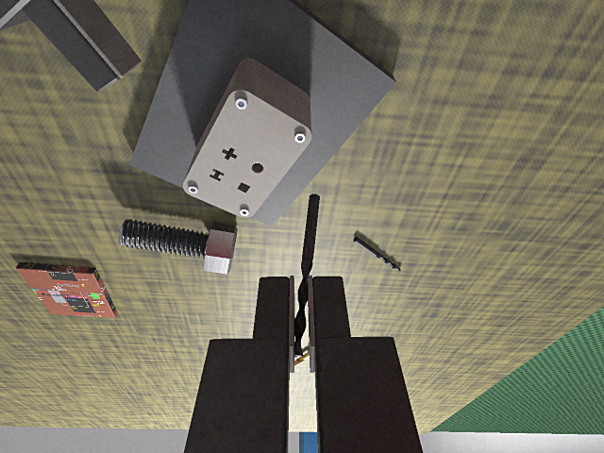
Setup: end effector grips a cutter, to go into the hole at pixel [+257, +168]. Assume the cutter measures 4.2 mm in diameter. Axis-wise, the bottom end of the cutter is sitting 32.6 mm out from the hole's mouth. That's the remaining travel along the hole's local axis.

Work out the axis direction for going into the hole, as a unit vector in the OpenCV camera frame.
[-0.01, -0.72, 0.69]
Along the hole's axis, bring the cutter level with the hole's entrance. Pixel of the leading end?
[312, 148]
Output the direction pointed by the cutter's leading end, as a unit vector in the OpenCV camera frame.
[0.11, -0.91, 0.40]
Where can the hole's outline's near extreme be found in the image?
[257, 163]
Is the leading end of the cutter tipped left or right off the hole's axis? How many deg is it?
Right, 5°
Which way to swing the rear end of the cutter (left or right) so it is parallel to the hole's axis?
Right
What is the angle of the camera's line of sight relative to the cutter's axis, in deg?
61°
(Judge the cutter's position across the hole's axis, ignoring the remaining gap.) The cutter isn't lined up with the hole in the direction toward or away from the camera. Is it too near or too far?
Too near
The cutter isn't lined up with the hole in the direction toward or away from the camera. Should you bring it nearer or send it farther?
Farther
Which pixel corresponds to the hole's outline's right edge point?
[263, 168]
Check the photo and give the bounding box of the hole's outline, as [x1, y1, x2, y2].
[251, 163, 263, 172]
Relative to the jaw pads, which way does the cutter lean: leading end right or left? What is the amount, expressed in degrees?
Right, 7°
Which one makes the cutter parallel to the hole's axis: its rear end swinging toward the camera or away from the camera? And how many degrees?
Toward, 20°
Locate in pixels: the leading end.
[314, 195]
